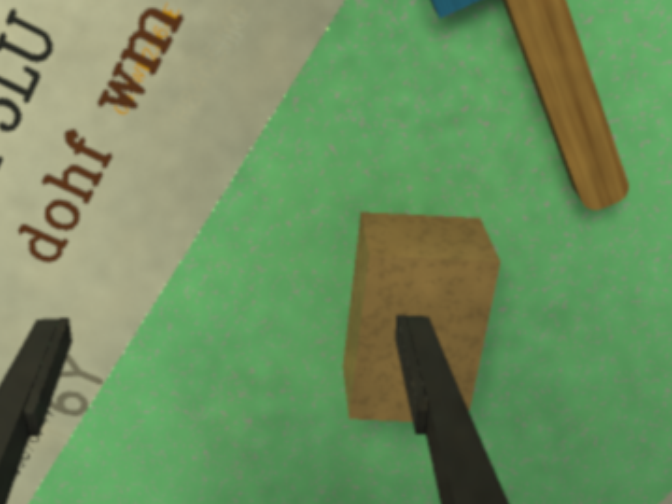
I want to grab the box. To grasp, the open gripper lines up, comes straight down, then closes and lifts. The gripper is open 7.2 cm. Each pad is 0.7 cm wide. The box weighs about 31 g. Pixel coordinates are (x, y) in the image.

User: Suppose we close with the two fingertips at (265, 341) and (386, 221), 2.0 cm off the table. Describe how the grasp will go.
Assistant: A finger catches its edge, and pushes it aside.
